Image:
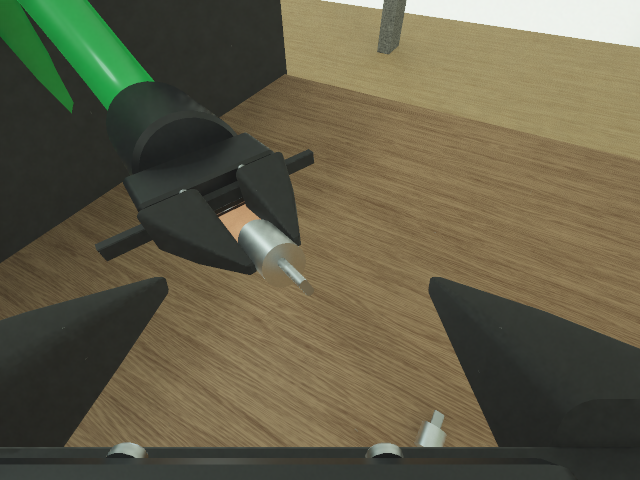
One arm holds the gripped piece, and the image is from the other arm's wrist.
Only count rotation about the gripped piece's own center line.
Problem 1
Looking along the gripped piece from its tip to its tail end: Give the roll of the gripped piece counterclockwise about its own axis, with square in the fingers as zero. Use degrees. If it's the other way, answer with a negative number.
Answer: 16.1

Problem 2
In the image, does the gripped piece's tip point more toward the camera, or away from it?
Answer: Toward
